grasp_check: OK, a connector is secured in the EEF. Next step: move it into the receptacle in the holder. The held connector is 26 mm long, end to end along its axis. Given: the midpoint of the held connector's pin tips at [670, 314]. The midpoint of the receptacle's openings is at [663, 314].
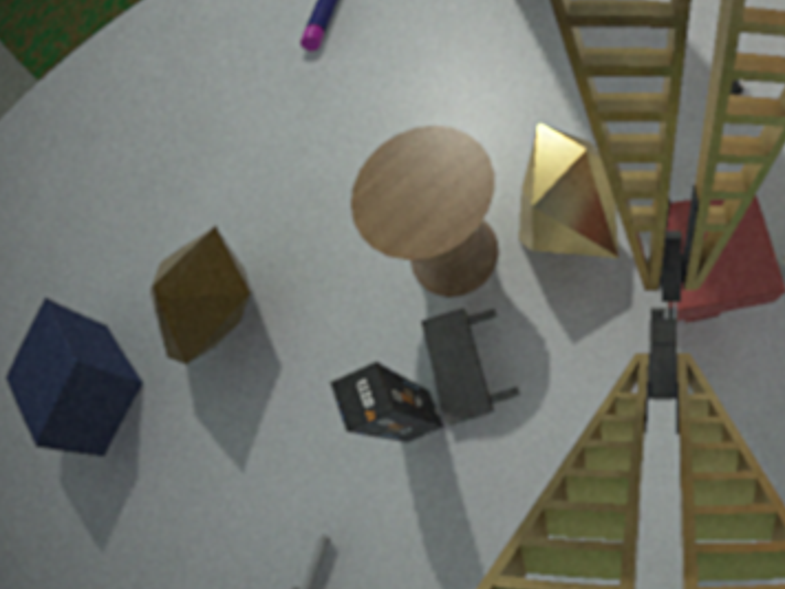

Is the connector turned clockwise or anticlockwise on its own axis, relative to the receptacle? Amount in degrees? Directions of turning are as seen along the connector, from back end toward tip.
Can't tell exactly from this view: somewhere between 8 degrees clockwise and 31 degrees anticlockwise. A closer look or another angle would help.

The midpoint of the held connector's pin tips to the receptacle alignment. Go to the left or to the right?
left

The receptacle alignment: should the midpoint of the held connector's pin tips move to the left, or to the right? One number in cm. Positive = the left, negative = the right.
0.21

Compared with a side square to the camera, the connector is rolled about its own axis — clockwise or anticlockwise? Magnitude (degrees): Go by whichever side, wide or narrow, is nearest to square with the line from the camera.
Can't tell exactly from this view: probably between 24 degrees clockwise and 16 degrees anticlockwise. I'd look again from closer, or from another side.

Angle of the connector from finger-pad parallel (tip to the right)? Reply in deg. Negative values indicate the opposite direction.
0

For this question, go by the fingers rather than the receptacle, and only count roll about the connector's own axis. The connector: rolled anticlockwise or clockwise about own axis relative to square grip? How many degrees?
Hard to tell from this view: somewhere between 33 degrees clockwise and 7 degrees anticlockwise. A closer look or another angle would help.

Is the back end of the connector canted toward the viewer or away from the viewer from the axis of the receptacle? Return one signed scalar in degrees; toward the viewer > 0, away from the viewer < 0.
0

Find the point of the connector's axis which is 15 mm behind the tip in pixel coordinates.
[671, 268]

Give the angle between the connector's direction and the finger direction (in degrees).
32

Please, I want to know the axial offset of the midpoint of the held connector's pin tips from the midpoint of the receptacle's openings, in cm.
0.01

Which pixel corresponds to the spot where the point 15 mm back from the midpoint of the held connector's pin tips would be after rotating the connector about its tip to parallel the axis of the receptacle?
[671, 268]

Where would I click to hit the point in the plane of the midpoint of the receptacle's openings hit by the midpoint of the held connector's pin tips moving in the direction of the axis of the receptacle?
[670, 315]
